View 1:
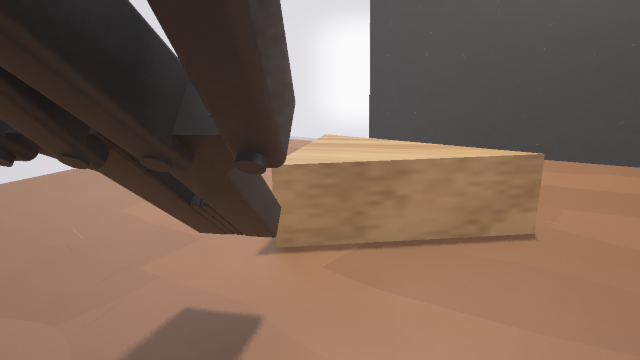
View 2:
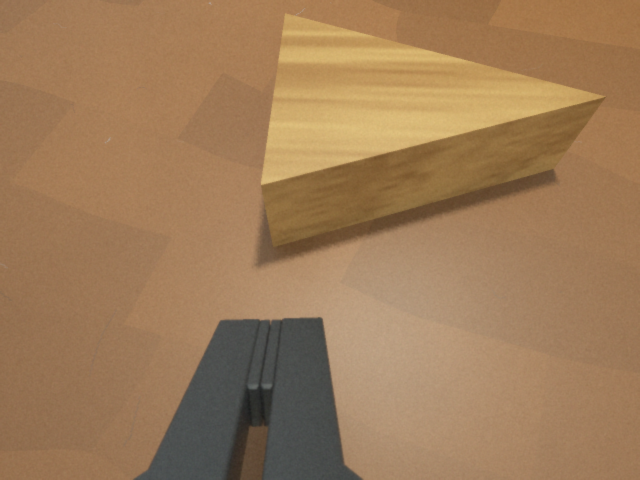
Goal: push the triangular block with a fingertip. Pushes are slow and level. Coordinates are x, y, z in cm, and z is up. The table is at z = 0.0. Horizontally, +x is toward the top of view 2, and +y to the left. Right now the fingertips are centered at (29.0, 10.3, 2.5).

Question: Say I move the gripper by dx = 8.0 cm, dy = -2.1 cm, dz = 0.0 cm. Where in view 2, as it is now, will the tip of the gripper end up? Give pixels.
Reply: (354, 85)

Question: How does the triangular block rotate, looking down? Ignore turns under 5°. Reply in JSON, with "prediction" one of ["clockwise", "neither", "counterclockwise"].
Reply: {"prediction": "clockwise"}
